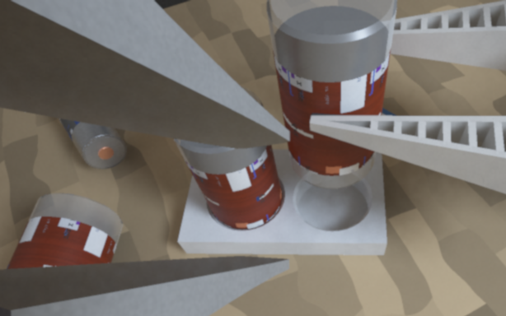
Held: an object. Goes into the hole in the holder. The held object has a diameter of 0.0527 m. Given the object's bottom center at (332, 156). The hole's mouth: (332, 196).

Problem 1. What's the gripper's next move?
It's lined up and straight, so guide it straight in.
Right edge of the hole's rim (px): (369, 196)
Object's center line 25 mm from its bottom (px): (332, 126)
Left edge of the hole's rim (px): (295, 197)
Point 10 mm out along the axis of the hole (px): (332, 188)
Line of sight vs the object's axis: 40.7°
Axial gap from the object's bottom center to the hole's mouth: 44 mm
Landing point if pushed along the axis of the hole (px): (332, 196)
